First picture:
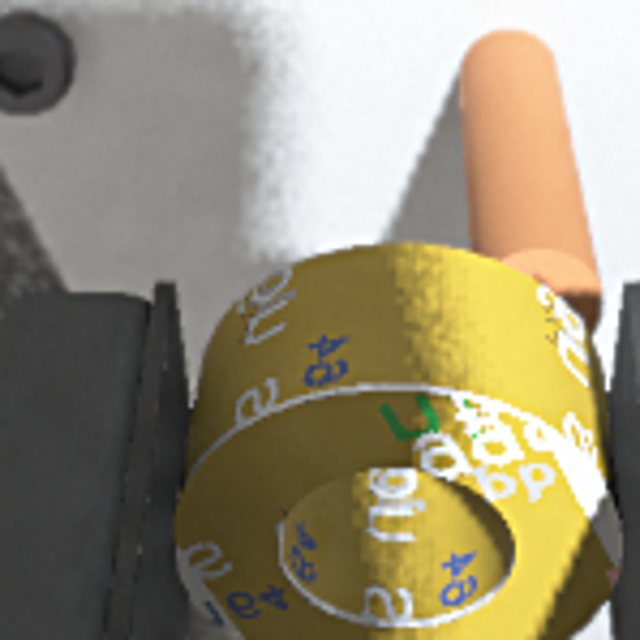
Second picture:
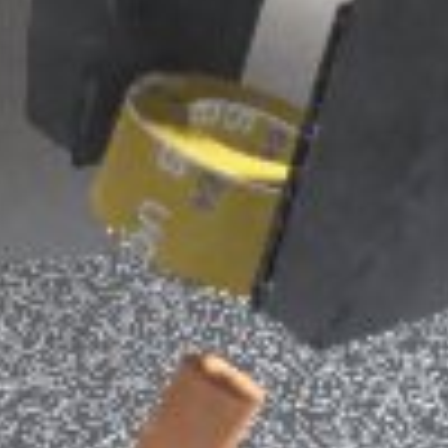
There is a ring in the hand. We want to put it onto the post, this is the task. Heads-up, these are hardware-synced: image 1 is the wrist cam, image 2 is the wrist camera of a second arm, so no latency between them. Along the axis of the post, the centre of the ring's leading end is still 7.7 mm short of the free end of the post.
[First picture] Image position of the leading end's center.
[402, 392]
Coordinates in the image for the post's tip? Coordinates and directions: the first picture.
[539, 306]
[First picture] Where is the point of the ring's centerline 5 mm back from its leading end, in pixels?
[399, 478]
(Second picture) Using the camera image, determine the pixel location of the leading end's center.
[211, 237]
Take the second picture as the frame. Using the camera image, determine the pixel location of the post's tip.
[223, 376]
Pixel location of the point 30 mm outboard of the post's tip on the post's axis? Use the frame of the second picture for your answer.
[421, 16]
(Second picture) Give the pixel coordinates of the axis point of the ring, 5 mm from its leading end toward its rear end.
[234, 178]
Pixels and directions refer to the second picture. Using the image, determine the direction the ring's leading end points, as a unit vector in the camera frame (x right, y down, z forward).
[-0.32, 0.88, 0.34]
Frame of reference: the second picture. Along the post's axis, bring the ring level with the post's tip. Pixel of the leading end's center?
[163, 326]
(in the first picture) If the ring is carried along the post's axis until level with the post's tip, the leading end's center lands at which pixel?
[402, 300]
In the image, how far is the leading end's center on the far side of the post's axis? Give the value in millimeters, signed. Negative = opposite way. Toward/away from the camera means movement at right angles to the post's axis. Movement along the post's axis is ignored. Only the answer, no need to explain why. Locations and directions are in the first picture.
-0.8
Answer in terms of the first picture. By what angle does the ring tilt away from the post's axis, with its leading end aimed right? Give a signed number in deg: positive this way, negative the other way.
2
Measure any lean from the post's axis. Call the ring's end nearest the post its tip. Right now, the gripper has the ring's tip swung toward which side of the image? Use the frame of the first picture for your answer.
Right
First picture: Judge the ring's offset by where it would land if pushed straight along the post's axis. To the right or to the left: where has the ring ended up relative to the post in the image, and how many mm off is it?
To the left, 6.9 mm
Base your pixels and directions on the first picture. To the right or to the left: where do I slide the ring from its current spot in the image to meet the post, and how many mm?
To the right, 6.9 mm
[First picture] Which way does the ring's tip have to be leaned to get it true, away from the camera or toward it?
Away
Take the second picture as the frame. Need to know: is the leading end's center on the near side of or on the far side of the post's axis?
Far side
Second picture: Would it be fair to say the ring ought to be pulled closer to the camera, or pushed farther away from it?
pulled
